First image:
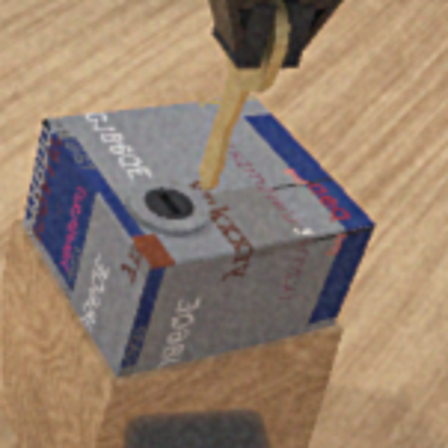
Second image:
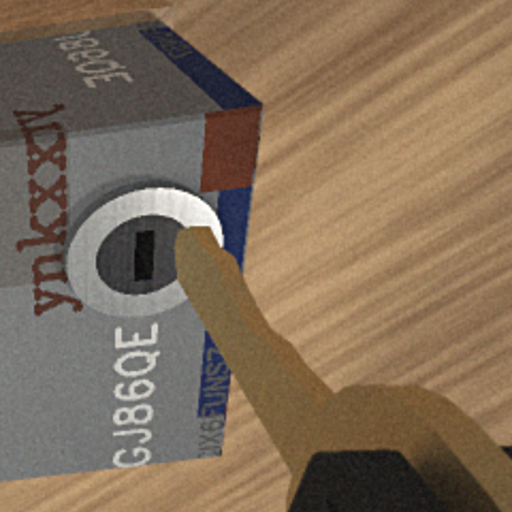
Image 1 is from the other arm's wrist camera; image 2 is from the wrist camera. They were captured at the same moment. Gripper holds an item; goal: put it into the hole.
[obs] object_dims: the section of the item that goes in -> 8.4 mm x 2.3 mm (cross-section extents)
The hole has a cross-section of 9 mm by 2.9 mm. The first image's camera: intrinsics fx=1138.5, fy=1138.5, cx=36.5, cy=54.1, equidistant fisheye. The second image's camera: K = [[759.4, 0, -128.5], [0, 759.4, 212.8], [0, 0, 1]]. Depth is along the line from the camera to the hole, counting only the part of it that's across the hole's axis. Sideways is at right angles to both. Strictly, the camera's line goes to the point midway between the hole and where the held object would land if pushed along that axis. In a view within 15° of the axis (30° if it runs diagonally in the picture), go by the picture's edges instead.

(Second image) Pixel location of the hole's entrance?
(144, 256)
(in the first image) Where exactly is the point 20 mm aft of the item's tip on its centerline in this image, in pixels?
(226, 124)
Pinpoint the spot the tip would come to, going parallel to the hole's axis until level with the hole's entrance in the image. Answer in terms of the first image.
(192, 232)
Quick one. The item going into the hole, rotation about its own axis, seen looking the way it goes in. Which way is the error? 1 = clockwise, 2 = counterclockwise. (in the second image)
1
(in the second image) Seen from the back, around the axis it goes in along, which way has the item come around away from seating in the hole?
Clockwise
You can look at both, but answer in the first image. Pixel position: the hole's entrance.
(169, 203)
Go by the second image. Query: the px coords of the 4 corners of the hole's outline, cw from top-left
(135, 232), (154, 229), (152, 279), (133, 281)
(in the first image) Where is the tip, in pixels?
(205, 187)
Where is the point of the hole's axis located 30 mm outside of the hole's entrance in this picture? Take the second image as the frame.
(229, 399)
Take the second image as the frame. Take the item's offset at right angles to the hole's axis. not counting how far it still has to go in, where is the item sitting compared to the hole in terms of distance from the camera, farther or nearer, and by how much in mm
nearer, 11.5 mm
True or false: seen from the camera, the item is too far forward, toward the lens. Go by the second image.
True
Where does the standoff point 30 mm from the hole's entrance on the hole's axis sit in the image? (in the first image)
(194, 113)
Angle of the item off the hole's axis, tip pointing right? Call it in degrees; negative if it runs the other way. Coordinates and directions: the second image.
1
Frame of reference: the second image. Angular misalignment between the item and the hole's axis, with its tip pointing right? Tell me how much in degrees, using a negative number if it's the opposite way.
1
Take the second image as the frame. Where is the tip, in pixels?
(185, 238)
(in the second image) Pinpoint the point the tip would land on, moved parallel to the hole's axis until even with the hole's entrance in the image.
(144, 181)
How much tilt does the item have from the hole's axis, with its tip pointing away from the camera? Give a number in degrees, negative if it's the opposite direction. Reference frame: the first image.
-1
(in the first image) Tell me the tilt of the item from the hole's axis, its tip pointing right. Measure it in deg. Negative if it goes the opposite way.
-1
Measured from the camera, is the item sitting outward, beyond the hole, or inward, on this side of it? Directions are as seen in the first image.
Inward
